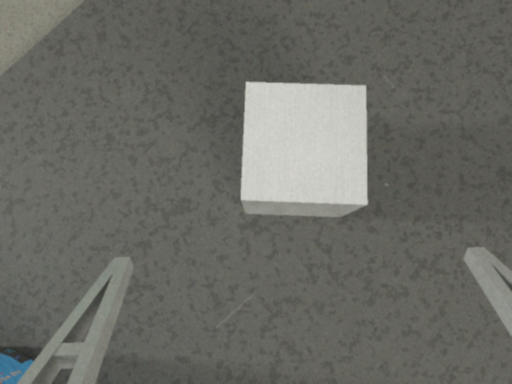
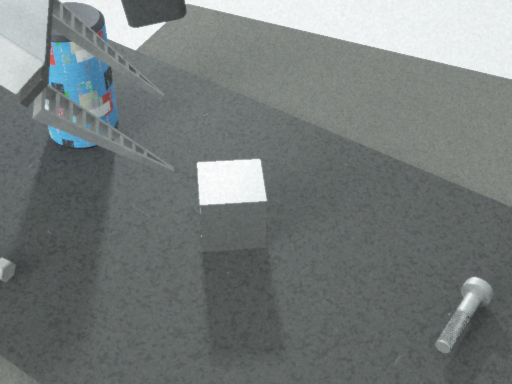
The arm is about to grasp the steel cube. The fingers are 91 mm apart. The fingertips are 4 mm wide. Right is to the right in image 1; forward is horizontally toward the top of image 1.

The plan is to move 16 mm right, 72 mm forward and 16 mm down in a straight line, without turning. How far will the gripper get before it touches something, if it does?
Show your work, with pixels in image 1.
Path of the gripper's tip: (298, 257) to (335, 45)
Height above the table: 99 mm to 83 mm
Nothing is in the way.
Answer: All the way
